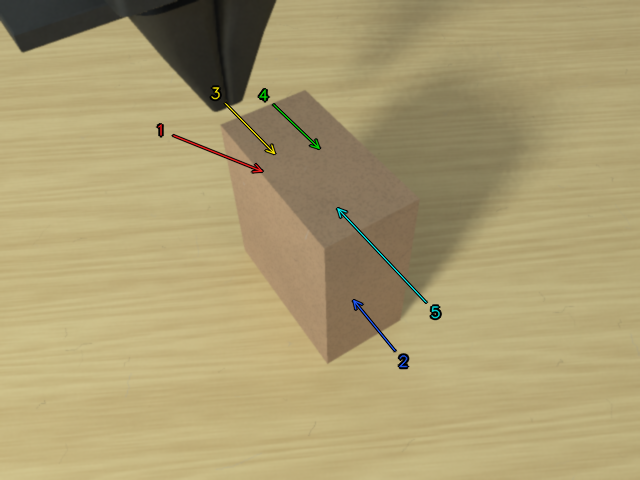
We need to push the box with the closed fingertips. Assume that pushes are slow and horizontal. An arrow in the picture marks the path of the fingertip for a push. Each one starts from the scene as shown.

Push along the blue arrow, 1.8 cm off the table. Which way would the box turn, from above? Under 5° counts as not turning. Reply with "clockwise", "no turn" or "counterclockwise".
no turn

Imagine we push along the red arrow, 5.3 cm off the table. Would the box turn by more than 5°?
No
